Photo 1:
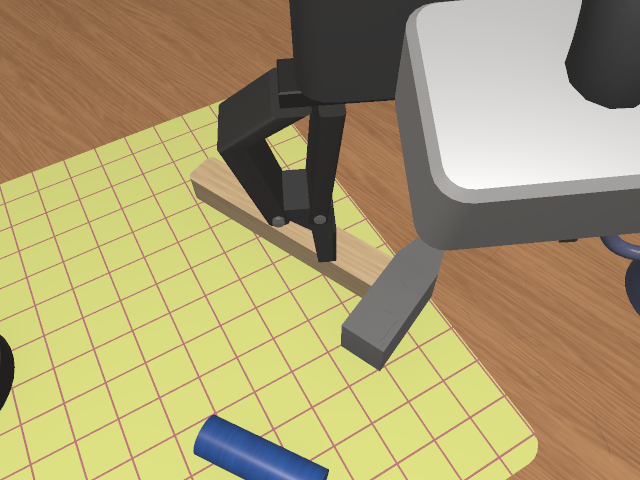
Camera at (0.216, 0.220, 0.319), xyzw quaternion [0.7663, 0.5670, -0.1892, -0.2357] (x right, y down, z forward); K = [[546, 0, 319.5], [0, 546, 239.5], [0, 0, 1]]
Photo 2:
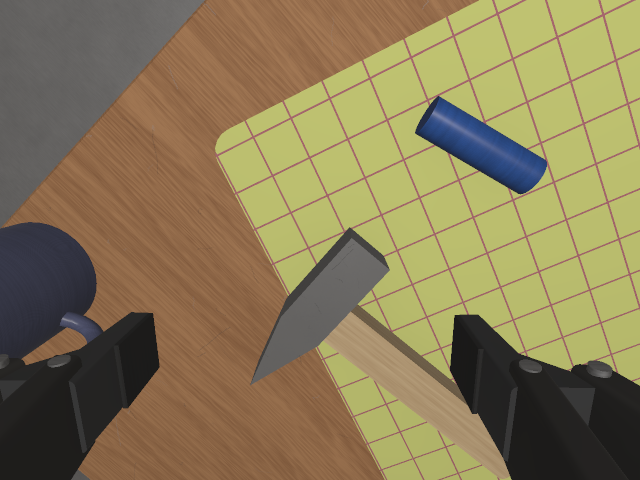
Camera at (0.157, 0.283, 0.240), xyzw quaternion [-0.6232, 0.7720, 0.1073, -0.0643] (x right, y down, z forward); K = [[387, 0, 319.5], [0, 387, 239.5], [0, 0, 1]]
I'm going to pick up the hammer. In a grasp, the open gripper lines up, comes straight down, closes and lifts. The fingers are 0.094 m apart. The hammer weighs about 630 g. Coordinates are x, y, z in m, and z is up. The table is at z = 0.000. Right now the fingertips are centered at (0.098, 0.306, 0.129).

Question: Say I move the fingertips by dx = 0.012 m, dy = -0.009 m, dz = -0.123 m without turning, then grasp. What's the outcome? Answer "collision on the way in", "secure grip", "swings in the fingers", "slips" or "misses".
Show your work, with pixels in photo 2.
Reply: Open fingertips: (252, 222) and (404, 221)
Their height above the table: 0.006 m
Way in: clear.
The fingers overlap it by 0.023 m from their tips.
They meet a corner or a slope.
That's too steep for friction to hold.
Answer: slips

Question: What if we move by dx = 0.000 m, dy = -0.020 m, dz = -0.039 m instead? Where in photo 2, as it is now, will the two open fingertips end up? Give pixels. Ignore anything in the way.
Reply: (243, 284) and (472, 285)

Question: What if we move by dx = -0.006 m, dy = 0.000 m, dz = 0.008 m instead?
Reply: (151, 371) and (462, 375)

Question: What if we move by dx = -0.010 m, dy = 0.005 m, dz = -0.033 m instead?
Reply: (187, 323) and (417, 324)

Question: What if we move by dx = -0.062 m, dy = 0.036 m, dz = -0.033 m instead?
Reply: (157, 440) and (366, 443)

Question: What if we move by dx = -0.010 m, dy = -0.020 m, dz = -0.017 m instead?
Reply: (236, 332) and (496, 334)

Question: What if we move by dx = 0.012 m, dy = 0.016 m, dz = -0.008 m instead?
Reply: (111, 305) and (391, 307)

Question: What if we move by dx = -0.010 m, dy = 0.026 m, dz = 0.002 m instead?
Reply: (88, 385) and (375, 389)

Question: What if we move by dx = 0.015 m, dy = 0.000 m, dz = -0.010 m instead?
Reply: (156, 286) and (436, 287)
